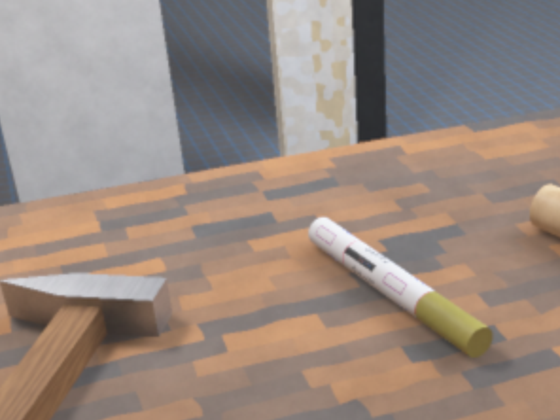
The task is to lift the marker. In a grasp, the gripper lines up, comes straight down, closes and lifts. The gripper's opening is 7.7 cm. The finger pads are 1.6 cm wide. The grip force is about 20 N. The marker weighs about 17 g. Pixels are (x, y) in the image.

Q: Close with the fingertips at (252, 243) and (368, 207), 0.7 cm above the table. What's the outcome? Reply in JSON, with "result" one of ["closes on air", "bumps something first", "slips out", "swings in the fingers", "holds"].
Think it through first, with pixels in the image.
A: Way in: clear.
Between the pads: nothing. They close 0.3 cm to the side of it.
Answer: {"result": "closes on air"}
